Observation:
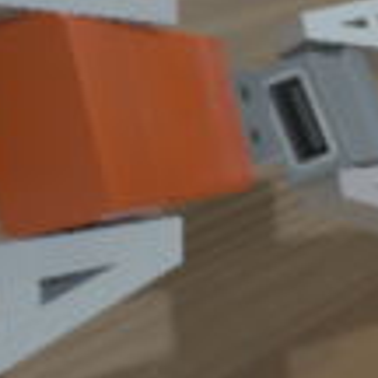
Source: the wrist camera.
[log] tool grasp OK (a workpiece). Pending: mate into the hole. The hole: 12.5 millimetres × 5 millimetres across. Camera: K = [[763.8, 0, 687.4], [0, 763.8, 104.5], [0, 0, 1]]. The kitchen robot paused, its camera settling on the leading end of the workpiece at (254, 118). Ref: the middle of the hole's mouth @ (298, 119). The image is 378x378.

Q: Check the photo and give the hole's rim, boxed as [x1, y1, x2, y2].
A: [265, 73, 331, 165]

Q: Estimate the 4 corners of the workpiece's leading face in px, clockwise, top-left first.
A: (225, 77), (261, 69), (283, 160), (247, 168)

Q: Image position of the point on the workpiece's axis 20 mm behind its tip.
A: (157, 120)

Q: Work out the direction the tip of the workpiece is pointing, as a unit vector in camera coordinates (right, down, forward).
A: [-0.07, 0.01, 1.00]

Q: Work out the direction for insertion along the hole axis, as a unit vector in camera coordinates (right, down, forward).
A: [-0.11, 0.02, 0.99]

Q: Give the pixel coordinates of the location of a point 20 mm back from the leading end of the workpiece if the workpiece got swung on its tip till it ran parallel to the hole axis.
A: (165, 117)

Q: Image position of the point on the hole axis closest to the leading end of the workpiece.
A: (254, 119)

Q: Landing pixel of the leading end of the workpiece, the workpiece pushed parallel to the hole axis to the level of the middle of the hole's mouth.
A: (298, 119)

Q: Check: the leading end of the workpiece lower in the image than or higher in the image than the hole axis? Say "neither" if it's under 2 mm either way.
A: neither

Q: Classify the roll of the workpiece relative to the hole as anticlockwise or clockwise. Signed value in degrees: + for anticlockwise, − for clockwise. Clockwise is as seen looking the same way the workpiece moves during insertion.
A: -9

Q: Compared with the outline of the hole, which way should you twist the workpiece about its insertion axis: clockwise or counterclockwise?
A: Twist it counterclockwise.

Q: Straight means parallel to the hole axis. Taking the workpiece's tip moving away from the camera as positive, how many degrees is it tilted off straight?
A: -2°

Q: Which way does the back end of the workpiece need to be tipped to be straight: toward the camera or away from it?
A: The back end needs to be tipped toward the camera.

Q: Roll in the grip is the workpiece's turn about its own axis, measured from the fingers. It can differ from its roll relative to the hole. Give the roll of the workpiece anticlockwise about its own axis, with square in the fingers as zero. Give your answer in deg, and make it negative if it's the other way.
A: 12

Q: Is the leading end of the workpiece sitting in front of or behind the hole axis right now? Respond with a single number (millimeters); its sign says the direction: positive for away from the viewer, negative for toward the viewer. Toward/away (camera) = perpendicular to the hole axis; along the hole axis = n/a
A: 0.0

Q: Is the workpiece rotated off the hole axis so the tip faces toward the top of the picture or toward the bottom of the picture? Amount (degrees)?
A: Up, 1°
